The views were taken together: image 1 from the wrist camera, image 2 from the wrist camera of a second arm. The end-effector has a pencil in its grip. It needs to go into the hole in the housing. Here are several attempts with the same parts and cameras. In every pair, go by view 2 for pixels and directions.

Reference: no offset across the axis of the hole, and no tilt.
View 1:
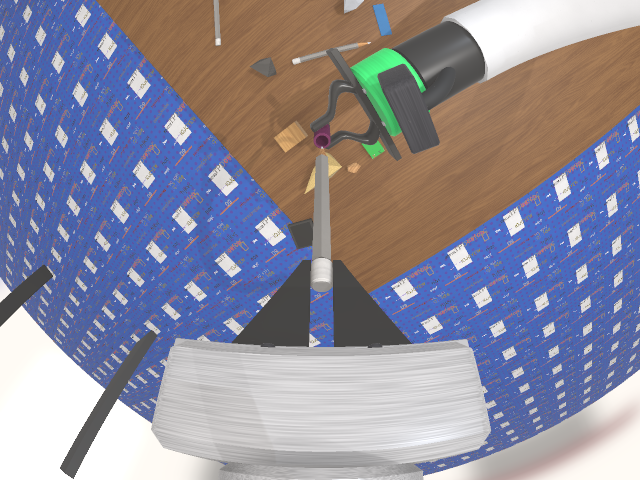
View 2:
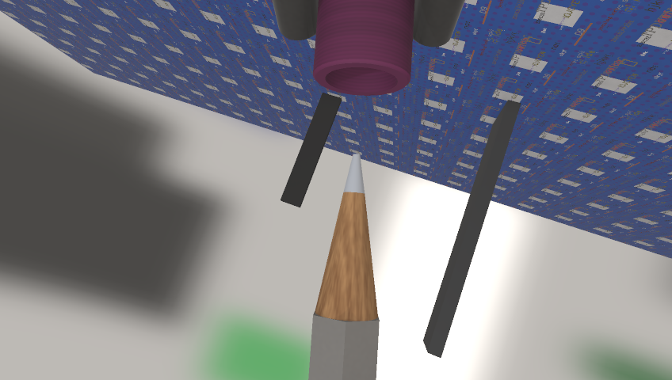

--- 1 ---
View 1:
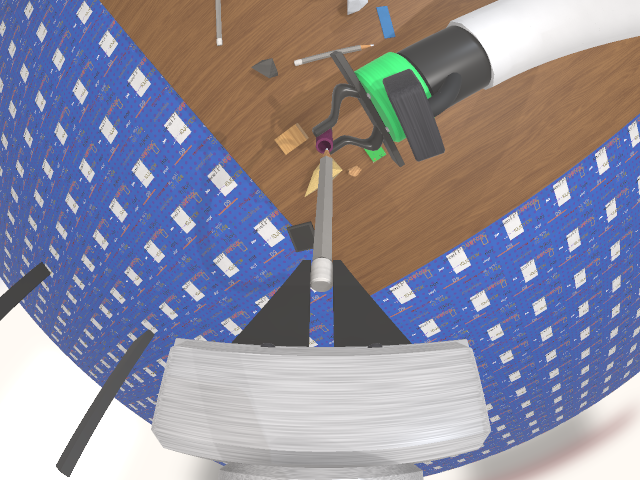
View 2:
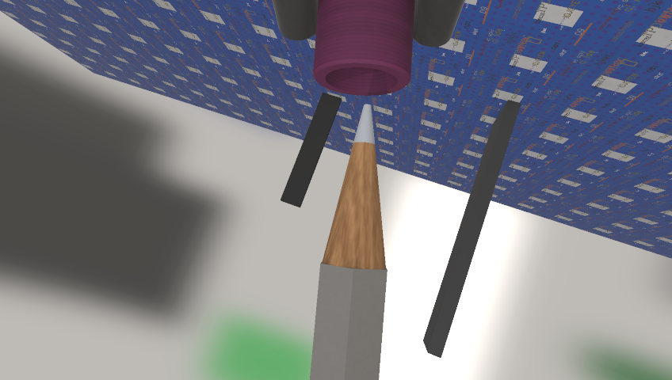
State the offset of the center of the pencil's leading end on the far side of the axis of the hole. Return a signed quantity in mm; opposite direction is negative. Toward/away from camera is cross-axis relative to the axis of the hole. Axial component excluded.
-1.6

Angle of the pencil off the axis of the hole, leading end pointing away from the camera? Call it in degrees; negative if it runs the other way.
-1

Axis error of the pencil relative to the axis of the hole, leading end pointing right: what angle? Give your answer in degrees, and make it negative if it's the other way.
1
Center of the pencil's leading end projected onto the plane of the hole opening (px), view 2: [369, 77]
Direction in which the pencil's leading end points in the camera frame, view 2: [0.09, -0.99, 0.08]

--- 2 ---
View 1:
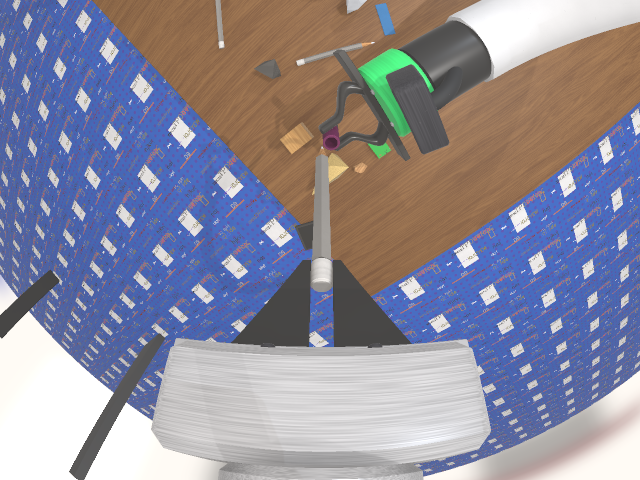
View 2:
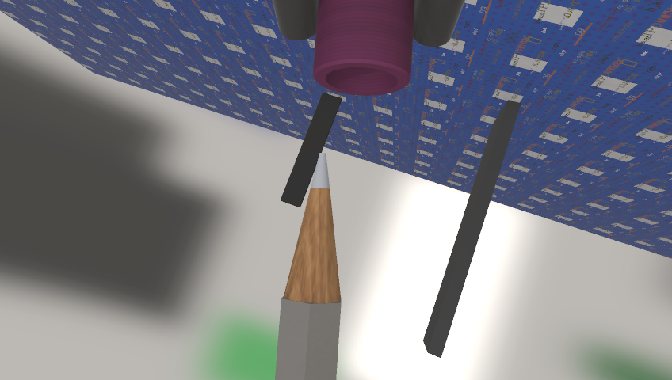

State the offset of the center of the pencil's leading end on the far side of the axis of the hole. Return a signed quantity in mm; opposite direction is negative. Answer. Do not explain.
5.9

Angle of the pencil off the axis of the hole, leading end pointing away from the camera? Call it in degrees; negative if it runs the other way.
0

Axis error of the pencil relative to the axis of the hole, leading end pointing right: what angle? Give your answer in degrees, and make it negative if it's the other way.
0
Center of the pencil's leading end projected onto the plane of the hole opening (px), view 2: [327, 91]
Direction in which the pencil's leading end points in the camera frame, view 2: [0.07, -0.99, 0.10]
